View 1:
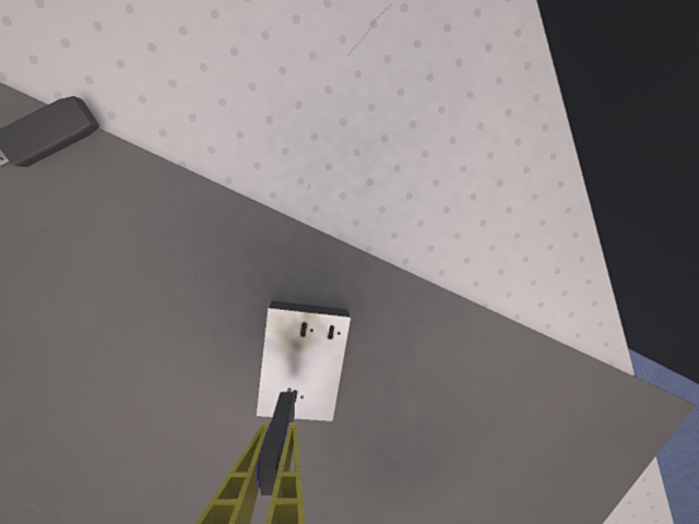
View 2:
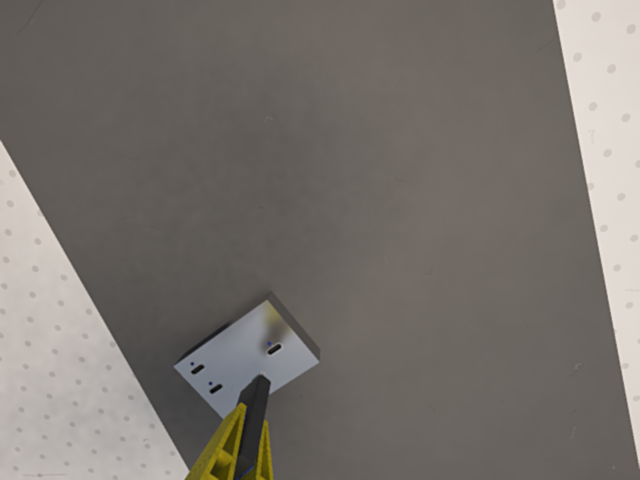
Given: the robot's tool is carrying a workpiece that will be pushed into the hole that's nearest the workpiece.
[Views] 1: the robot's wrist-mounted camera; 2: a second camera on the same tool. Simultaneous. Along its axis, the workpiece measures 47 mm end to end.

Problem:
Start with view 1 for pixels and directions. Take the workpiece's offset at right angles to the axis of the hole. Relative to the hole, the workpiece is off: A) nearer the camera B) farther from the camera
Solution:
A
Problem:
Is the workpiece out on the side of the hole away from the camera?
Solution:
No
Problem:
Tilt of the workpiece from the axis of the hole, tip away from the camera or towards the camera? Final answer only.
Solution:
Towards
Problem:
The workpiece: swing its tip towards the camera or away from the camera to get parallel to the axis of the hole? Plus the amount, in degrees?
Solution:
2° away
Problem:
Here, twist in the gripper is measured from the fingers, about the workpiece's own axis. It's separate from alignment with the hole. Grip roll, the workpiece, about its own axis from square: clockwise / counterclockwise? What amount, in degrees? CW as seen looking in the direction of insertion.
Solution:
0°
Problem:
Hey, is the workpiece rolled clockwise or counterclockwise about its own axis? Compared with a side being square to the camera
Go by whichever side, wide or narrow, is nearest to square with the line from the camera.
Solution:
Counterclockwise
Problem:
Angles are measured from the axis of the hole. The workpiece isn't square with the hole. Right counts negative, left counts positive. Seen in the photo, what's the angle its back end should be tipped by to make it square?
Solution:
-3°
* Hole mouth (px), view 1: (294, 396)
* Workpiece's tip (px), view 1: (289, 394)
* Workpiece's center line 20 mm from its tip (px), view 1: (282, 424)
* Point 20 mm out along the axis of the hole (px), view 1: (290, 423)
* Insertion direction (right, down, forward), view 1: [-0.09, -0.23, 0.97]
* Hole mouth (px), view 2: (274, 349)
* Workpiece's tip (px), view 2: (258, 376)
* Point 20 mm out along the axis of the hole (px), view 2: (266, 374)
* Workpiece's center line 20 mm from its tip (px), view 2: (250, 408)
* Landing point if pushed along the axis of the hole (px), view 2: (263, 362)
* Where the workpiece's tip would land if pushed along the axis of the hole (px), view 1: (291, 380)
